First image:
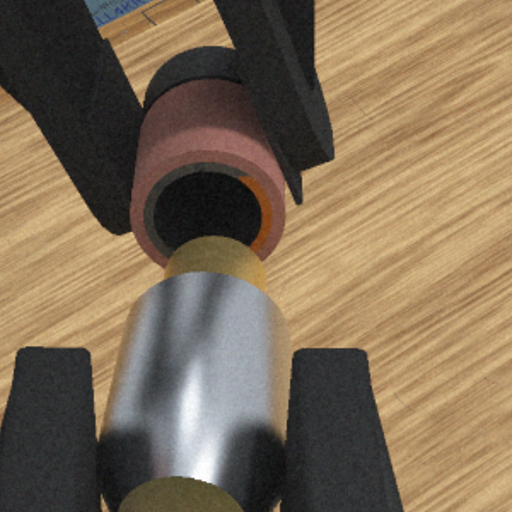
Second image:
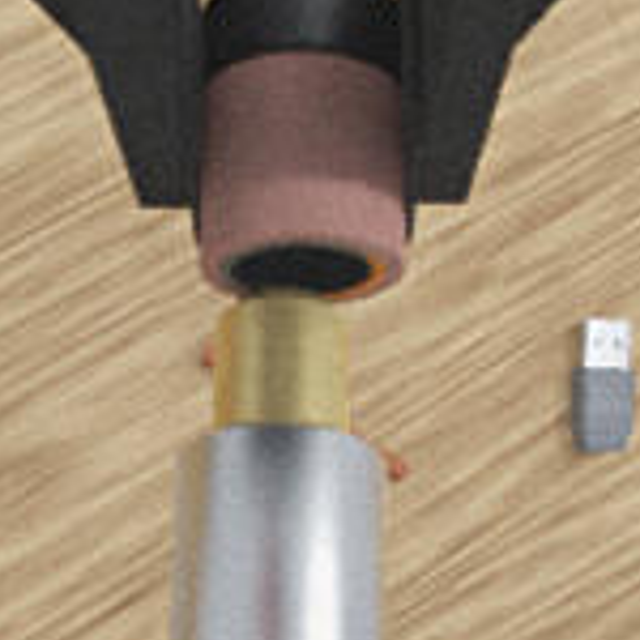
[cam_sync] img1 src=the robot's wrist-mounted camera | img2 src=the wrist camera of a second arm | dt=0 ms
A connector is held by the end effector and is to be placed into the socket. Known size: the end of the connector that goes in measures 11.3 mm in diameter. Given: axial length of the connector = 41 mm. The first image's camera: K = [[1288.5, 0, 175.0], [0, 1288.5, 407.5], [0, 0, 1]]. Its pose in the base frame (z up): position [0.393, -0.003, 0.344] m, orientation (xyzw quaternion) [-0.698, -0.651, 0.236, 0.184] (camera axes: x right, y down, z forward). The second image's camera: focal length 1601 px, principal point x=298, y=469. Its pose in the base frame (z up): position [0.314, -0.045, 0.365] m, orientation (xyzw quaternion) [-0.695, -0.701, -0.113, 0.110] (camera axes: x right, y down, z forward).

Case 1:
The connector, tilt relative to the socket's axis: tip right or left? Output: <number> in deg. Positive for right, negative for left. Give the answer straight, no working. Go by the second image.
1
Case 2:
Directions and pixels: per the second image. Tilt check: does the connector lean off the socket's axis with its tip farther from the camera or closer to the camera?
farther
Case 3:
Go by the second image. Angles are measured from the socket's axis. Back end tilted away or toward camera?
toward
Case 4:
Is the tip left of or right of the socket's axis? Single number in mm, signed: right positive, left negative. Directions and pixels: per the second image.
-1.6
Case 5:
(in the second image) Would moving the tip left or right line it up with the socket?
right
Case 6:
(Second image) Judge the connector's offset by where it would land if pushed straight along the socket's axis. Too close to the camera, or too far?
Too far.
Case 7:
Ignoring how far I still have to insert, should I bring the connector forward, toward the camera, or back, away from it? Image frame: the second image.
I should bring it forward.
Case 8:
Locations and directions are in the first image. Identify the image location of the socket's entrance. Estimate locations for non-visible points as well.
x=207, y=217
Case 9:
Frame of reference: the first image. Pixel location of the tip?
x=216, y=272
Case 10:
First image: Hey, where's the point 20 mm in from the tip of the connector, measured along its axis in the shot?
x=201, y=378
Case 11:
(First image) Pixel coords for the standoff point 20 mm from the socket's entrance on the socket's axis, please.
x=202, y=335
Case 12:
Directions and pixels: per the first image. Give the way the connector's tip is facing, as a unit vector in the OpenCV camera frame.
[0.10, -0.60, 0.79]
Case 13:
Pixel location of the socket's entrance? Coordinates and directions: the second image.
x=302, y=271
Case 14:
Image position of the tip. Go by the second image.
x=282, y=307
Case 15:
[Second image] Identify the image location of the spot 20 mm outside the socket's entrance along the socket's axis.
x=302, y=513
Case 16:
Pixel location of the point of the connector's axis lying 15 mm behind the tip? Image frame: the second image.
x=279, y=474
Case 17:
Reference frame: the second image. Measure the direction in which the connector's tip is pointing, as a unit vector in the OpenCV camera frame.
[0.01, -0.94, 0.33]
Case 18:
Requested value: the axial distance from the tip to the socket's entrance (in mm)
0.8
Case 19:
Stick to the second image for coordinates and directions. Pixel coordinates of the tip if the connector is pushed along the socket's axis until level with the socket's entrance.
x=282, y=299
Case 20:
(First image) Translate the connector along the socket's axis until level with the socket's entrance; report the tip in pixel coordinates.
x=216, y=268
